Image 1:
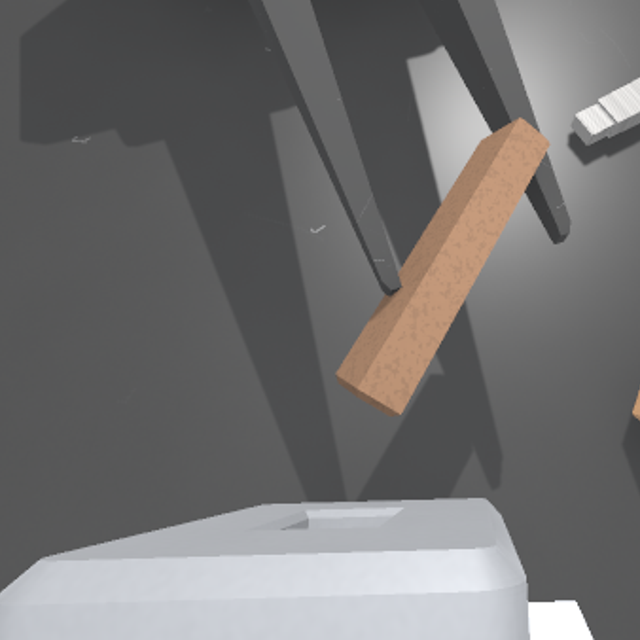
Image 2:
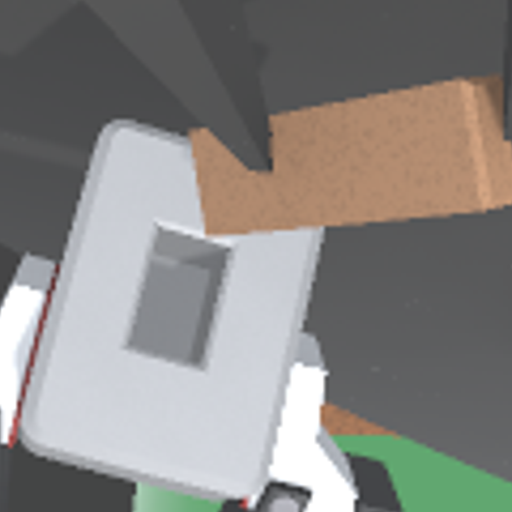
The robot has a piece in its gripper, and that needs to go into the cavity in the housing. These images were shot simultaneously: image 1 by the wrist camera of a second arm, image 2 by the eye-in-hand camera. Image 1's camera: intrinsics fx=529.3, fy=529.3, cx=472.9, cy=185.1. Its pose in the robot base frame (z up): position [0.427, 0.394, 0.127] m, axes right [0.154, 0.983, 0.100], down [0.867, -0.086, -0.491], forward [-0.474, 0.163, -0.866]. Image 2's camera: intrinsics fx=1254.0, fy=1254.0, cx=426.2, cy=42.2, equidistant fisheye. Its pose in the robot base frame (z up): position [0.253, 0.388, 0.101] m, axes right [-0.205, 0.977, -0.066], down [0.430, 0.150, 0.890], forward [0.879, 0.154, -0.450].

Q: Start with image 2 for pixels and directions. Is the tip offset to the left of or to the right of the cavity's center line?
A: Right
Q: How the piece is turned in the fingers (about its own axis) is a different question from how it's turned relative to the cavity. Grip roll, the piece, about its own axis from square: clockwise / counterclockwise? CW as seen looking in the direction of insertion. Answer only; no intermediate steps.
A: Counterclockwise
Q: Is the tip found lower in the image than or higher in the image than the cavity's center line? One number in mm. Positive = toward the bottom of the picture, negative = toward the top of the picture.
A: -13
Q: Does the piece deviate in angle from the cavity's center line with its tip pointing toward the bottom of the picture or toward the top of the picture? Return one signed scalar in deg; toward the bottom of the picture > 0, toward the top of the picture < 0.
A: -6
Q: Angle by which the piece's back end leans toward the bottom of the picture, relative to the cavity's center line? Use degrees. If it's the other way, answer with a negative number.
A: 6
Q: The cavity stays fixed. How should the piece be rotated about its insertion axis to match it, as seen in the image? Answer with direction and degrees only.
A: clockwise 29 degrees
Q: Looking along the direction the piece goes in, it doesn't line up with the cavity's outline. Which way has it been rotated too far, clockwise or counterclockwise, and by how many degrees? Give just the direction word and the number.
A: counterclockwise 29
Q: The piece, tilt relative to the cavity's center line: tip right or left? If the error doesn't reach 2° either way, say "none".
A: Left
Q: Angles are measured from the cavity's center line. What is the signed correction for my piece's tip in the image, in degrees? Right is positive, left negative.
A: 29°
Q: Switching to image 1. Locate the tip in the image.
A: (362, 398)
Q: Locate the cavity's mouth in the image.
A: (336, 517)
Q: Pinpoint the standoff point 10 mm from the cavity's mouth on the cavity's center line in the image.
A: (344, 417)
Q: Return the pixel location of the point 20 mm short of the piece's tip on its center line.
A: (432, 279)
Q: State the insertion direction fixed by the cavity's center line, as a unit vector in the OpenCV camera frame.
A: [0.02, 0.89, -0.45]
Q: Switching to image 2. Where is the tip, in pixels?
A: (213, 181)
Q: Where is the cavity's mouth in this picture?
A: (180, 294)
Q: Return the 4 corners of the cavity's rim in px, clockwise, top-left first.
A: (159, 224), (231, 245), (202, 365), (128, 344)
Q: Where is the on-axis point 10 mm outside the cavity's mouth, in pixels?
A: (190, 281)
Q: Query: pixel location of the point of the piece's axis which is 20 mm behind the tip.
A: (312, 167)
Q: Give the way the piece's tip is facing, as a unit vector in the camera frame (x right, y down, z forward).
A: [-0.74, 0.17, 0.65]
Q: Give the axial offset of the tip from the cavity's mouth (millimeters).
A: 13
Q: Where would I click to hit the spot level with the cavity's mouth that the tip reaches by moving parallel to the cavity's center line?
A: (198, 205)
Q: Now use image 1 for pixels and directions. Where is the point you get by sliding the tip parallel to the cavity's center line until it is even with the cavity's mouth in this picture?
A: (355, 506)
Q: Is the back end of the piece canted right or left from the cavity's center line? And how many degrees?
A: 29° right
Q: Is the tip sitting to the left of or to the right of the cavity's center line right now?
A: Right
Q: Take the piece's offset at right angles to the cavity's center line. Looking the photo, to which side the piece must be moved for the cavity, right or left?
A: Left
